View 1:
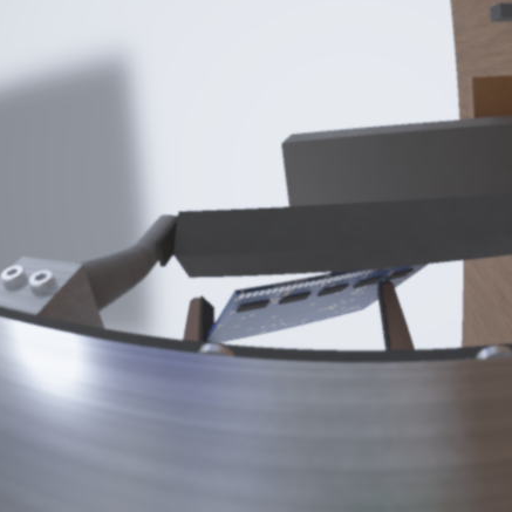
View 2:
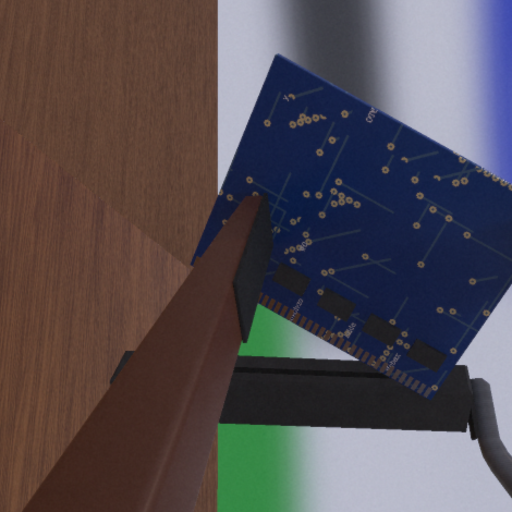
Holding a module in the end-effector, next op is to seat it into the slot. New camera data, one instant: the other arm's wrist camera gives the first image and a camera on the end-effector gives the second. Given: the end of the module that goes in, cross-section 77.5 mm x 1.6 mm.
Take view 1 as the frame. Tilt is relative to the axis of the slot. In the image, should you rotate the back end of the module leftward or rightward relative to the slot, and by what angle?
Rightward, 19°
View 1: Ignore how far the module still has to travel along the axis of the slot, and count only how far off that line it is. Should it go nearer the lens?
No
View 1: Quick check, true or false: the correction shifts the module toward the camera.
False
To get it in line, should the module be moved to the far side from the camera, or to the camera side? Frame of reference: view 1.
To the far side from the camera, 3 mm.
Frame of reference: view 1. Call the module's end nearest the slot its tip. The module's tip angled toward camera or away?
away
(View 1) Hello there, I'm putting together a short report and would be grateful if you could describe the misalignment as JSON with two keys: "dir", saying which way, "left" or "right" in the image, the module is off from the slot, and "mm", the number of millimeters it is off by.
{"dir": "left", "mm": 10}
